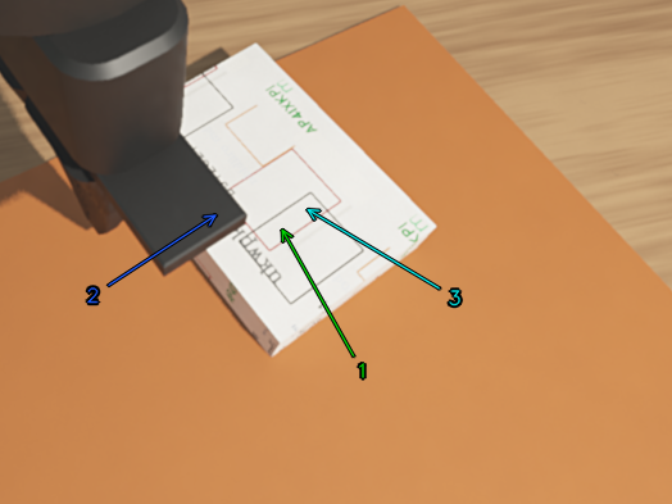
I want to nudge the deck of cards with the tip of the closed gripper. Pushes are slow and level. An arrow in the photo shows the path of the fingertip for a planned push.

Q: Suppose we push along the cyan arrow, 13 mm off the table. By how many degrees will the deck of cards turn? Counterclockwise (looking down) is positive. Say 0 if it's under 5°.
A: 0
